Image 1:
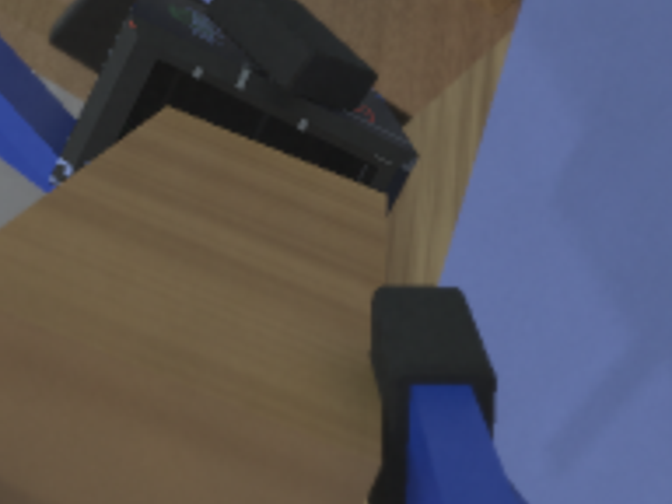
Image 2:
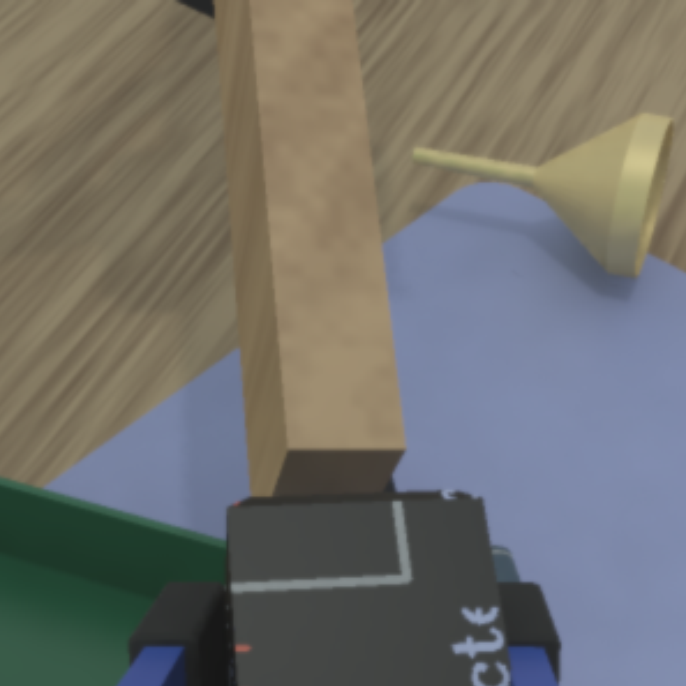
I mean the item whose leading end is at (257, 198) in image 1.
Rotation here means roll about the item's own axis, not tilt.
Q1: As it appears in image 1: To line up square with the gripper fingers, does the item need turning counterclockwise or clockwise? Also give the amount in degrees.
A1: Counterclockwise, 20.7°
